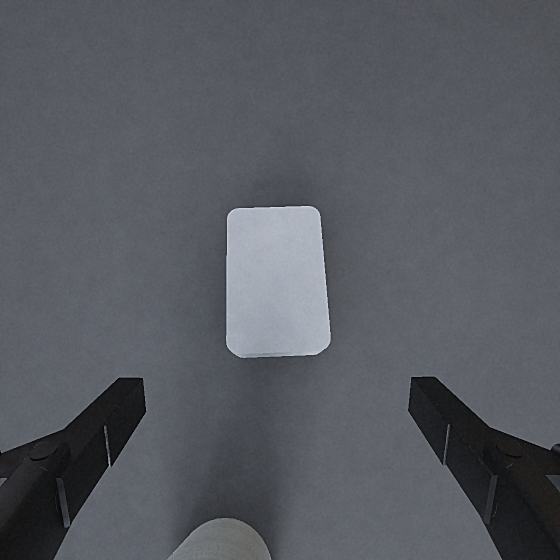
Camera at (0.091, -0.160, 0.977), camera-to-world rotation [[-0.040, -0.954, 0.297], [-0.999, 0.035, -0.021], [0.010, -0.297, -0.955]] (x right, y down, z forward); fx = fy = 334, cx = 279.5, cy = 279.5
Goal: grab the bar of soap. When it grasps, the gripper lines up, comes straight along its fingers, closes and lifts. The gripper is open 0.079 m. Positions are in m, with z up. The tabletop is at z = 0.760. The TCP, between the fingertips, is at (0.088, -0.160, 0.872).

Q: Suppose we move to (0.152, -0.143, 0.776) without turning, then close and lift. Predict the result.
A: A finger hits the bar of soap on the way in.

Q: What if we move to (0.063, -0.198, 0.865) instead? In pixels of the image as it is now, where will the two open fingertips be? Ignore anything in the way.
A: (276, 476) and (538, 474)

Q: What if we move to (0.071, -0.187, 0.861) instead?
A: (241, 445) and (488, 444)

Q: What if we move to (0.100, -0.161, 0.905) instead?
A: (97, 341) and (465, 340)

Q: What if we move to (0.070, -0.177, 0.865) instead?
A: (205, 454) and (464, 452)

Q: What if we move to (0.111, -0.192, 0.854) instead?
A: (255, 324) and (467, 324)

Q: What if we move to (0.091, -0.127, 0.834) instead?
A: (99, 386) and (294, 385)

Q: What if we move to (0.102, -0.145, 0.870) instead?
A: (103, 348) and (353, 348)
